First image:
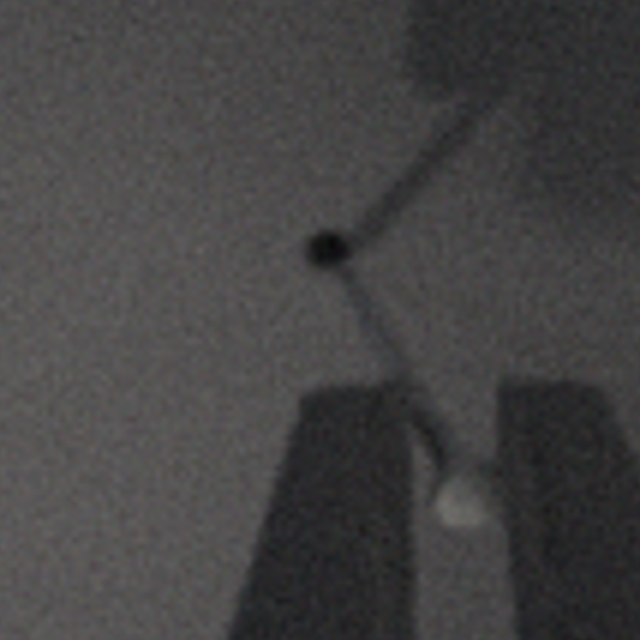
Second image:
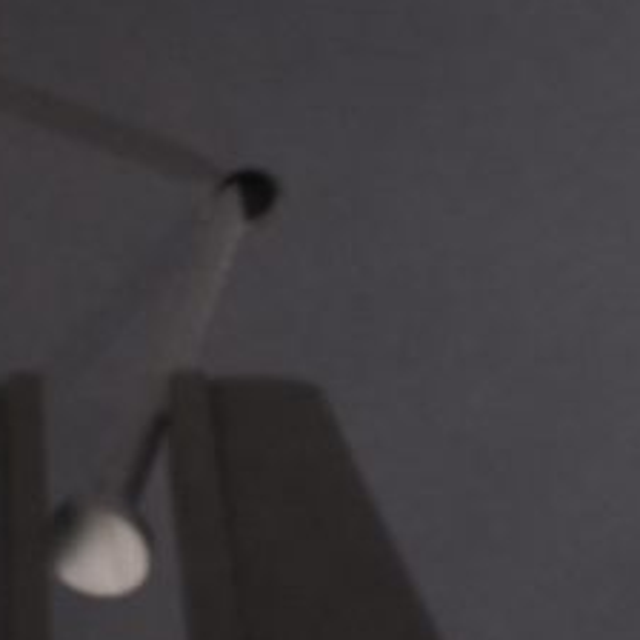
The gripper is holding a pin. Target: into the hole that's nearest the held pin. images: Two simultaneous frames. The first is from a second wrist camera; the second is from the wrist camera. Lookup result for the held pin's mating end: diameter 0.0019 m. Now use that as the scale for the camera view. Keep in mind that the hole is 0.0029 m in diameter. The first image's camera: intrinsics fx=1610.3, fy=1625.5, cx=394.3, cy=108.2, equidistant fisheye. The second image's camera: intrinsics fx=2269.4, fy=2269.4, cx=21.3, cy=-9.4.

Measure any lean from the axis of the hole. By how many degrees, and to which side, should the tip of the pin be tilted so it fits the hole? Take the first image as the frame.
16° to the right

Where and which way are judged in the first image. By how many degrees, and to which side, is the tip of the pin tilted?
16° to the left

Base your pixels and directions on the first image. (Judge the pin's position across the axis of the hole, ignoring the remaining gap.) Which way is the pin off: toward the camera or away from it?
Away from the camera, 1 mm.

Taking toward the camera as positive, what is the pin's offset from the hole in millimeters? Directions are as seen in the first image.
-1 mm

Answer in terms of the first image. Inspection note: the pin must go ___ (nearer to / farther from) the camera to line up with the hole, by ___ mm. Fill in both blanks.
Nearer to, 1 mm

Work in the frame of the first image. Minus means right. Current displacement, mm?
-1 mm

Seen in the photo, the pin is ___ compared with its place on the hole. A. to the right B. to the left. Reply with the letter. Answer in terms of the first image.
A

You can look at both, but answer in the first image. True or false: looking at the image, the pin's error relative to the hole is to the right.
True

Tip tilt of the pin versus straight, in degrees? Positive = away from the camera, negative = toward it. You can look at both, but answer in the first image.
+3°

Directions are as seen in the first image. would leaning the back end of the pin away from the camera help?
yes
